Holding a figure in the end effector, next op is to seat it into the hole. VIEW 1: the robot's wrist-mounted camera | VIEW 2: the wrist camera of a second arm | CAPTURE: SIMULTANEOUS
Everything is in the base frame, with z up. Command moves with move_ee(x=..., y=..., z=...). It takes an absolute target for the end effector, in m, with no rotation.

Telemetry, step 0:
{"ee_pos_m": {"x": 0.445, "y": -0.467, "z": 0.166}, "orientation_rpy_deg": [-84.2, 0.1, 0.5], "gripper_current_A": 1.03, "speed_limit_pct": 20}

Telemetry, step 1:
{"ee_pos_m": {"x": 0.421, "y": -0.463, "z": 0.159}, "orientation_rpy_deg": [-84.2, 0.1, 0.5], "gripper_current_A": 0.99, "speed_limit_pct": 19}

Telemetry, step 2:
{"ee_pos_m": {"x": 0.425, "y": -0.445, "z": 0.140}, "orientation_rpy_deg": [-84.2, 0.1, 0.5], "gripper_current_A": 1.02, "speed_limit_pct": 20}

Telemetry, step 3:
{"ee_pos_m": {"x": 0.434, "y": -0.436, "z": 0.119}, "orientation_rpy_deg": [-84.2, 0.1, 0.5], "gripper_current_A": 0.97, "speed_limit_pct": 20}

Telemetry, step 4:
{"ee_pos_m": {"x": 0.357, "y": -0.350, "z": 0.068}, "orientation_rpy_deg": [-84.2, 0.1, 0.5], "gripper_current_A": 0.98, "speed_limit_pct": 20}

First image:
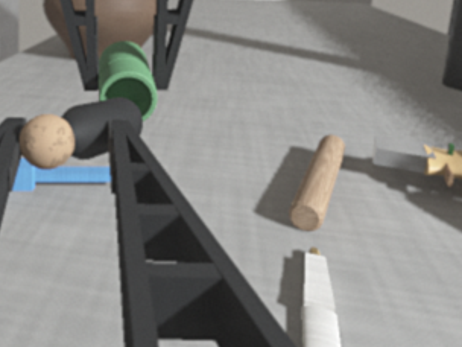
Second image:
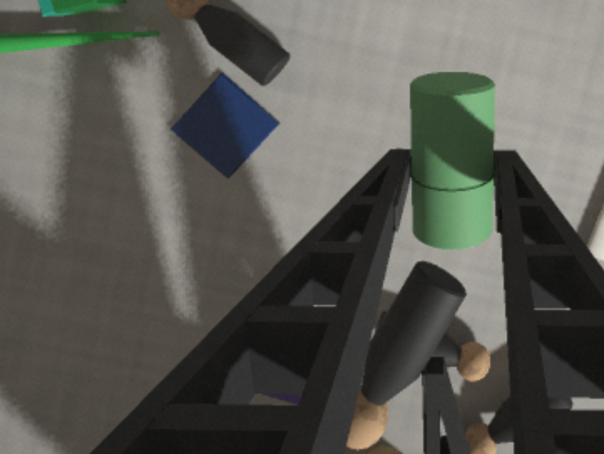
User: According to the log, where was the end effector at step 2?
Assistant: {"x": 0.425, "y": -0.445, "z": 0.140}
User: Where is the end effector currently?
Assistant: {"x": 0.357, "y": -0.350, "z": 0.068}
